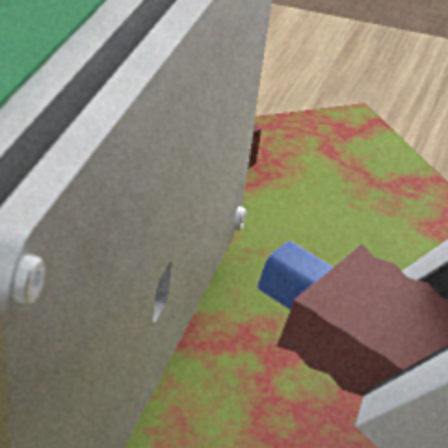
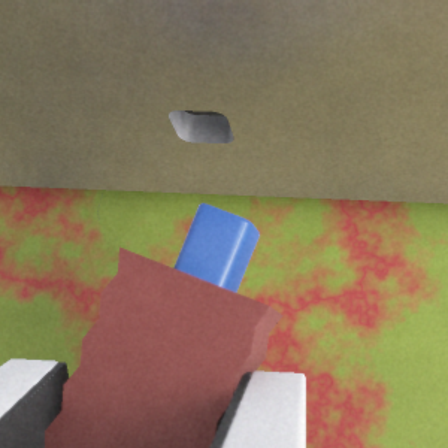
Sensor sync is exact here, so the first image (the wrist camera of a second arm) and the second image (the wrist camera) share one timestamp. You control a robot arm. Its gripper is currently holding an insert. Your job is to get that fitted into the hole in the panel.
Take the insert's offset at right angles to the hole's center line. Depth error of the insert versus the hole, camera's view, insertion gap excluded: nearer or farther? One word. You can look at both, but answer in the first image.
farther

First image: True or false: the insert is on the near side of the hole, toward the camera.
False

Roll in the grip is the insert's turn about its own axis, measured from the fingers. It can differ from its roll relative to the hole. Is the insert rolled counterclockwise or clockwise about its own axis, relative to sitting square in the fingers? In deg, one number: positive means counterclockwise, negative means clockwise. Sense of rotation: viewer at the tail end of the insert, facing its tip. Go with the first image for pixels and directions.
1

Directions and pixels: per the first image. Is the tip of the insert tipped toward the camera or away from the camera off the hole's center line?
away
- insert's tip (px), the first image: (273, 264)
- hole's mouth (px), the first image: (162, 291)
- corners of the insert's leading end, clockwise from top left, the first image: (267, 257), (290, 238), (278, 271), (255, 290)
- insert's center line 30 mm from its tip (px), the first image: (400, 345)
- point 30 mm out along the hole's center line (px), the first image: (307, 327)
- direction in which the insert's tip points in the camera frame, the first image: [-0.76, -0.56, 0.34]
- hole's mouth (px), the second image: (202, 127)
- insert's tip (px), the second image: (231, 218)
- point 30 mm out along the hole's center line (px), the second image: (185, 288)
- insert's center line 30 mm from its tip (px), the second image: (161, 390)
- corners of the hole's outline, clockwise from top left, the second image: (165, 109), (225, 112), (236, 144), (181, 142)
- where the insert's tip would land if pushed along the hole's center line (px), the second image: (241, 106)
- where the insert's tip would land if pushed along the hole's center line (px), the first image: (177, 242)
